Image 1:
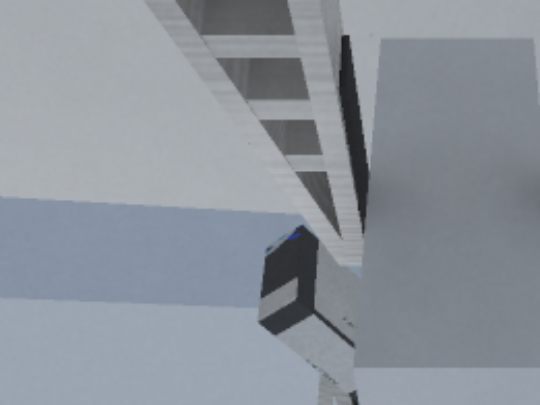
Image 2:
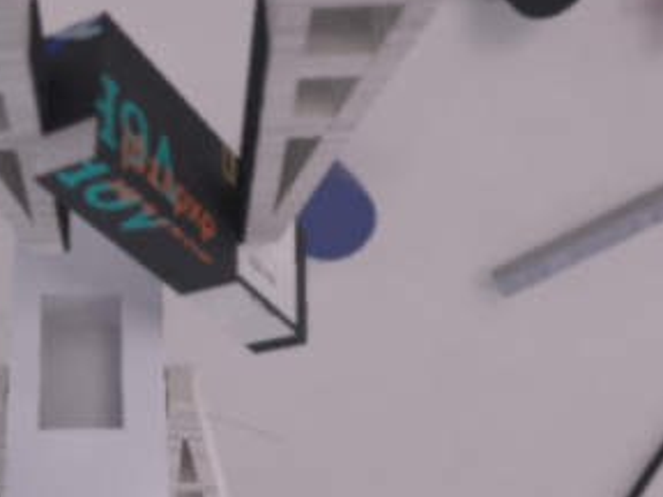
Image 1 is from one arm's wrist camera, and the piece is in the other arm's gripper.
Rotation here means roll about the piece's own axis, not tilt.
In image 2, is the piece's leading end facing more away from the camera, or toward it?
Away

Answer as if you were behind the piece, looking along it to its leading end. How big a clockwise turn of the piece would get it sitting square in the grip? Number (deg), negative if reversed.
-4
